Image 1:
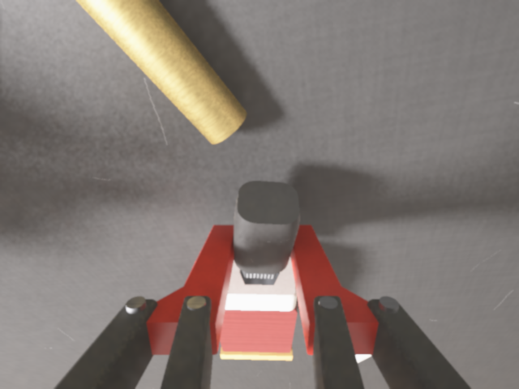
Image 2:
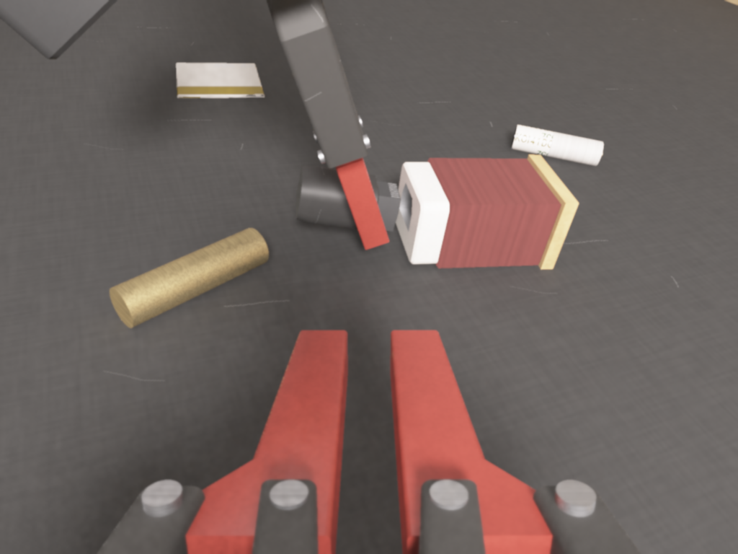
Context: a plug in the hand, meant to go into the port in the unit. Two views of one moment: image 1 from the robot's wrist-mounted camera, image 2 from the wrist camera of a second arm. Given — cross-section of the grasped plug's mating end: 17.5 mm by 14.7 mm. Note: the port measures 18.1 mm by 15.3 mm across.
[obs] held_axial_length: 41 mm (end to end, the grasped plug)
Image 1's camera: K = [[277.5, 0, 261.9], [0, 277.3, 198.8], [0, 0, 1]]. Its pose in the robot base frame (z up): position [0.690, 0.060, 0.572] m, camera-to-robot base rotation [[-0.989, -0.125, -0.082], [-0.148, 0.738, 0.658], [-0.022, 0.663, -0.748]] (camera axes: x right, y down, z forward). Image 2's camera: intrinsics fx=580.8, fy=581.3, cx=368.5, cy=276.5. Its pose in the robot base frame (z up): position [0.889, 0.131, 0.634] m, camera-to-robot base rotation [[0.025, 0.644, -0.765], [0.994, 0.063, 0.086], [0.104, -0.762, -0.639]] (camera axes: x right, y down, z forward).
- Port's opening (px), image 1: [259, 269]
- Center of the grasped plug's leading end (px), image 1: [259, 262]
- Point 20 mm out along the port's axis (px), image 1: [259, 241]
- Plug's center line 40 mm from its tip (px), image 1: [268, 203]
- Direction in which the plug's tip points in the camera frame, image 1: [-0.08, 0.66, 0.74]
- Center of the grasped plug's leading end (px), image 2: [394, 205]
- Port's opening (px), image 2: [406, 205]
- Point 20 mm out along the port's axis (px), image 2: [360, 206]
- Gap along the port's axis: 5 mm
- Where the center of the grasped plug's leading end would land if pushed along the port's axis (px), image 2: [406, 205]
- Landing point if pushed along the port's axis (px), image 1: [259, 269]
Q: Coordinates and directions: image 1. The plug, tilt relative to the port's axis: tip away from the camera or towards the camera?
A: Away
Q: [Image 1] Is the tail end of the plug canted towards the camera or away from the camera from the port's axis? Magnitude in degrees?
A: Towards, 7°
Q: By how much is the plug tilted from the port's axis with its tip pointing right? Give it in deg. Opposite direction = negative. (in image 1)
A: -4
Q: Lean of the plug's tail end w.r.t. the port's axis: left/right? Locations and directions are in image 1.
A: Right
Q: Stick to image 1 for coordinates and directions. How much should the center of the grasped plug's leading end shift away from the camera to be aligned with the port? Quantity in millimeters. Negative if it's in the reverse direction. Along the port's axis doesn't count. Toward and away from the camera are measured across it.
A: 0
